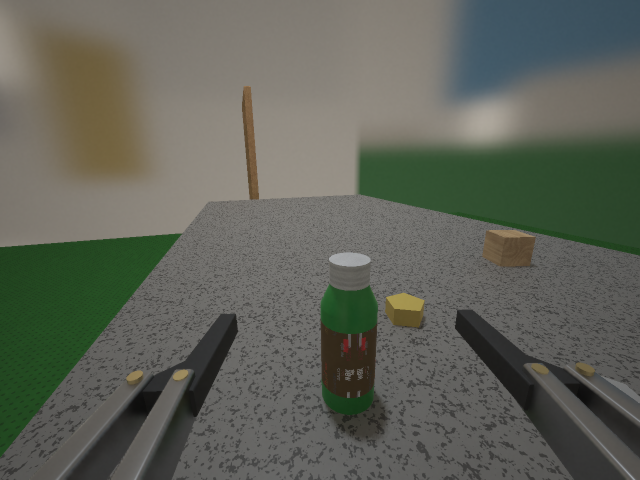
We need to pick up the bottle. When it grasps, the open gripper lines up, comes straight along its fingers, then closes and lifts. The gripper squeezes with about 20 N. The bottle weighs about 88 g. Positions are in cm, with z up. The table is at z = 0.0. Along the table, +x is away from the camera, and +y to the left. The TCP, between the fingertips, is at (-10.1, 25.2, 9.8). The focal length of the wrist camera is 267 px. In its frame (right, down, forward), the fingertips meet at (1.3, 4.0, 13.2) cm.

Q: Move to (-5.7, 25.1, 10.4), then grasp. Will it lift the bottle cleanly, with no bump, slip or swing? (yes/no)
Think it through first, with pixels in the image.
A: Open fingertips: (258, 275) and (425, 273)
Their height above the table: 10.4 cm
Way in: clear.
The fingers overlap it by 0.3 cm from their tips.
They only catch its edge, so the first finger pushes it aside.
Answer: no
